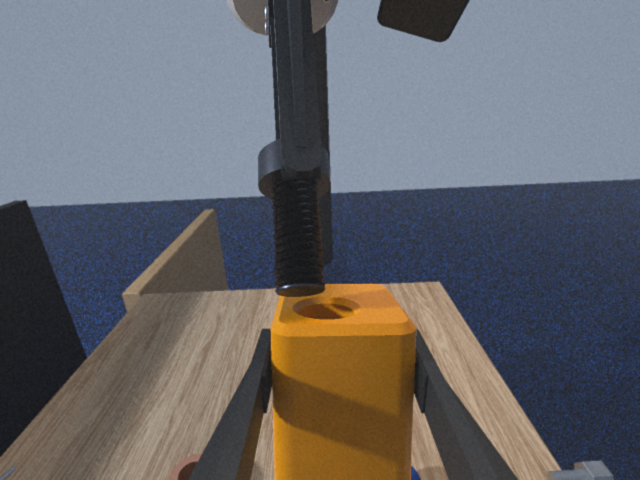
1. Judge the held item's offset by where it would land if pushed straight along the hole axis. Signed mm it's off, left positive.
8.0 mm
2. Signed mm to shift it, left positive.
-8.0 mm
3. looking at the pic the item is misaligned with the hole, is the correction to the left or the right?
to the right
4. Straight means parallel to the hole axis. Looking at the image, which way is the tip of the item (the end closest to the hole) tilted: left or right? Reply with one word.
right
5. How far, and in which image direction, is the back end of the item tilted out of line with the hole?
3° to the left
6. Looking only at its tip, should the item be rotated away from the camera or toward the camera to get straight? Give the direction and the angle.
Away from the camera, 28°
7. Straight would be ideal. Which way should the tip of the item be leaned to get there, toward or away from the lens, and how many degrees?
Away from the lens, 28°
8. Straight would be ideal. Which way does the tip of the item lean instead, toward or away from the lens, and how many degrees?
Toward the lens, 28°
